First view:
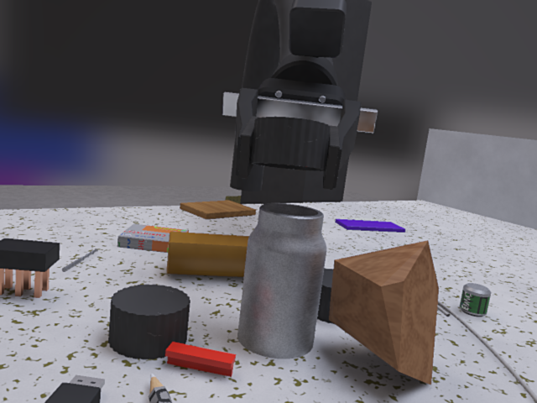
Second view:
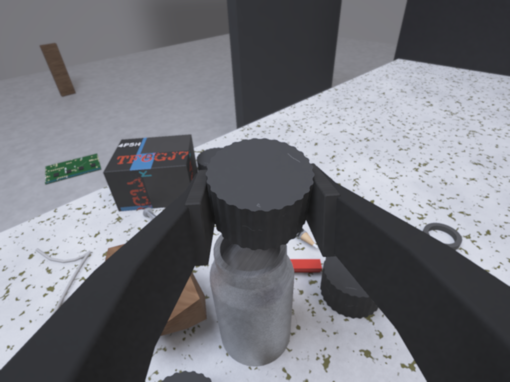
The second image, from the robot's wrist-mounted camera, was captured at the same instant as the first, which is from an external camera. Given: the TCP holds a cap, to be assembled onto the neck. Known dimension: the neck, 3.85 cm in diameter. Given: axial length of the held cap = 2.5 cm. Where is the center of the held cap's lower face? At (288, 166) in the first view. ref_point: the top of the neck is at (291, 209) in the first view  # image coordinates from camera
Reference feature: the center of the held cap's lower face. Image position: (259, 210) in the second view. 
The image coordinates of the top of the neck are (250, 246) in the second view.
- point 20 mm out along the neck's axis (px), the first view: (296, 176)
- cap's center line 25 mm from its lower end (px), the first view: (292, 124)
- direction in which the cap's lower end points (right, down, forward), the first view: [-0.10, 0.99, 0.01]
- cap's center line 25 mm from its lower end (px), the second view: (260, 170)
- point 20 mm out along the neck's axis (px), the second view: (248, 218)
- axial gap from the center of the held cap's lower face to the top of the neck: 25 mm
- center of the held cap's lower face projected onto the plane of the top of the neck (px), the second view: (260, 246)
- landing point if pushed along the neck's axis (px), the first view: (282, 208)

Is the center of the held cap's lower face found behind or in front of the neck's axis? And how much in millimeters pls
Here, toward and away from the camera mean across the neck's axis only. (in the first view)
behind, 1 mm

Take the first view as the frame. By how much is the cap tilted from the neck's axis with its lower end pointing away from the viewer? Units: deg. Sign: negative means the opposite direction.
-9

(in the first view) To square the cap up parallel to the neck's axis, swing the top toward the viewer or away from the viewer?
toward

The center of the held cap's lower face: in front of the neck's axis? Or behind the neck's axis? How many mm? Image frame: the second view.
0 mm
